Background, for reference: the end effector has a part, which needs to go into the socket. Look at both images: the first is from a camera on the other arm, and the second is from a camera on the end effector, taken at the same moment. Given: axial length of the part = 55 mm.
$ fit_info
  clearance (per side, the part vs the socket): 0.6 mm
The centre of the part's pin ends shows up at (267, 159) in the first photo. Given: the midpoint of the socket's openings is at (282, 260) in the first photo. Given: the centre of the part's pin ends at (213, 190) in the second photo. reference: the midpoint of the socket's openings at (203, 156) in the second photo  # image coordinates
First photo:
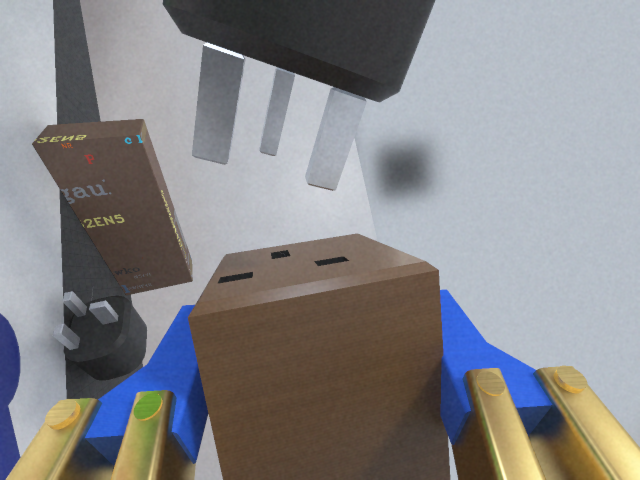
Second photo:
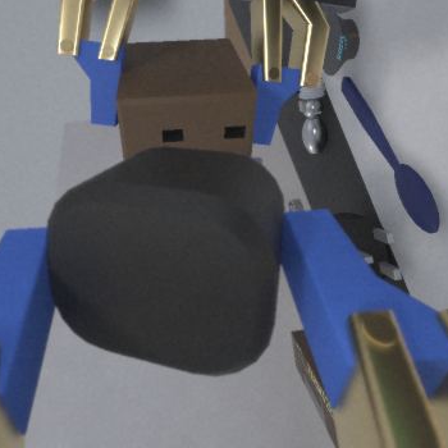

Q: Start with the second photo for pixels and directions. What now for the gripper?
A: Swing the part's rear end 16 deg to the right and 26 deg away from the viewer, pivoting on its tip. Move the part 0.9 mm to the left and 5.1 mm away from the viewer. Then slide it straight in.
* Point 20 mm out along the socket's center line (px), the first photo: (270, 182)
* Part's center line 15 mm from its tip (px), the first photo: (283, 89)
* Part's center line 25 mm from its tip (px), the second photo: (191, 221)
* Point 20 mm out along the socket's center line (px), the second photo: (210, 192)
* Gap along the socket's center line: 25.0 mm
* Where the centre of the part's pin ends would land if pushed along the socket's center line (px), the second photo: (203, 144)
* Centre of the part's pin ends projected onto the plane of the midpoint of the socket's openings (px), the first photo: (283, 264)
